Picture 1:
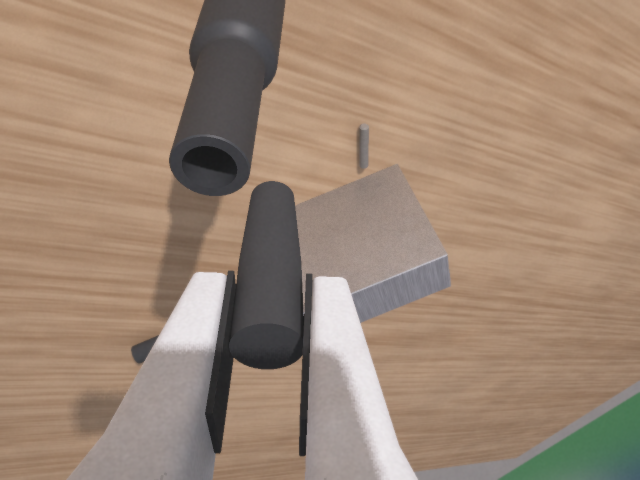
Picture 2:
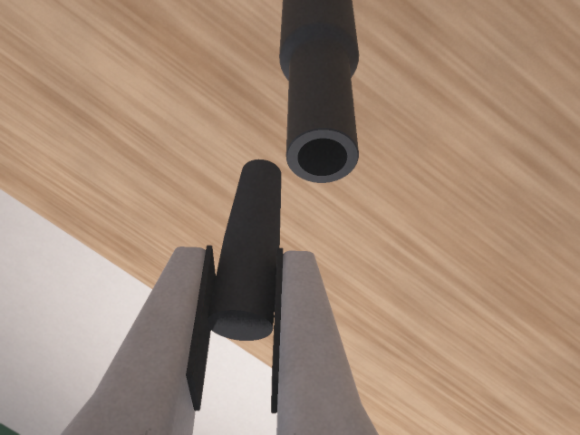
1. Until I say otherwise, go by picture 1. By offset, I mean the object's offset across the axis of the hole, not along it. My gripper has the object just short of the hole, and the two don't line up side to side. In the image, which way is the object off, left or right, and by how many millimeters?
Right, 16.5 mm

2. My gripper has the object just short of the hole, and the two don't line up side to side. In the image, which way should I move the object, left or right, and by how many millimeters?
Left, 16.5 mm

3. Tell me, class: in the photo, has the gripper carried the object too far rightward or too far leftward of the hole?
It has carried it too far rightward.

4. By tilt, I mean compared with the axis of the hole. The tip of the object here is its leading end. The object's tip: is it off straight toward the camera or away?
Away, by 5.0°.

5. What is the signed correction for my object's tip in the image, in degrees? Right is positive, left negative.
2.1°

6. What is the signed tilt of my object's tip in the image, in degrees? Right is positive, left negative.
-2.1°
